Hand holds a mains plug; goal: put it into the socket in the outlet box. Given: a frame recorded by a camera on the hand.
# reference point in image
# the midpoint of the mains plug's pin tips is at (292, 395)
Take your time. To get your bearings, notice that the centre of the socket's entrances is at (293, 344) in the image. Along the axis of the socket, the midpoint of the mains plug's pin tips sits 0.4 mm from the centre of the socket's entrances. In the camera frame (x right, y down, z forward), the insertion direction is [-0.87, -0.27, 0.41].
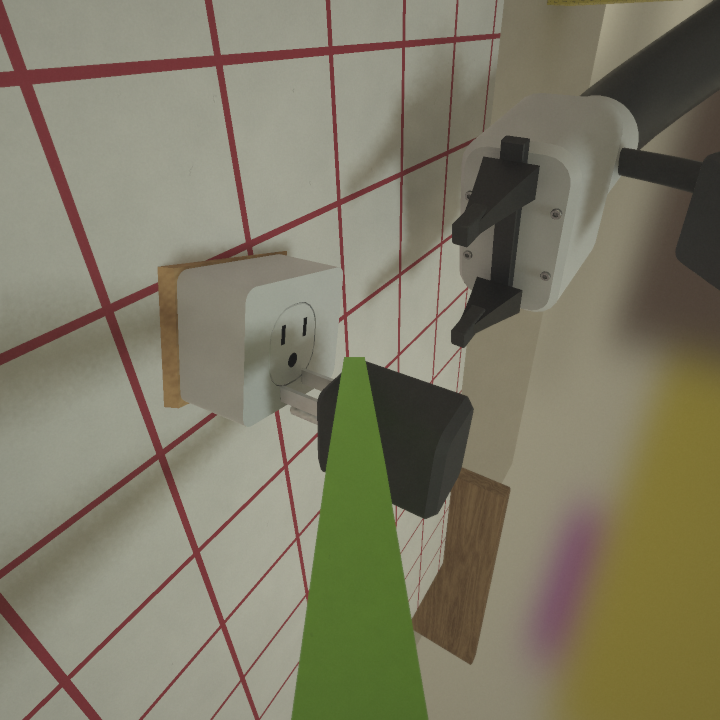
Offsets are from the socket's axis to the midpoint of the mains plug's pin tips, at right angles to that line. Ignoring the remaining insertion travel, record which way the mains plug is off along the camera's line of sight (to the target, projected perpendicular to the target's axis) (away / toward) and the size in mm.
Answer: Away, 9.9 mm

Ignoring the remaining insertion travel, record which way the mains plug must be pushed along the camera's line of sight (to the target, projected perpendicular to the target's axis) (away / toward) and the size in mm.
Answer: Toward, 9.9 mm

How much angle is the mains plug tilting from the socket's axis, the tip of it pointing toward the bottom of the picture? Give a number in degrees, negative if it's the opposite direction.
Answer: -2

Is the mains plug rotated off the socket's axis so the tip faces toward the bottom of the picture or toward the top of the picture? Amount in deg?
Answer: 2° up

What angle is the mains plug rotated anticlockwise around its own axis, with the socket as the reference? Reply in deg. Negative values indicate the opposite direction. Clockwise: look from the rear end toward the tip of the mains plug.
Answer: 12

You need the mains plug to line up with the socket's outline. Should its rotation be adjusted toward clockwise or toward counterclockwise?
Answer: It should be adjusted toward clockwise.
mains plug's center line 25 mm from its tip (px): (350, 418)
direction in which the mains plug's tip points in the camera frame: [-0.87, -0.30, 0.40]
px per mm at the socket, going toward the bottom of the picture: 2.8
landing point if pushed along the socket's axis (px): (291, 394)
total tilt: 2°
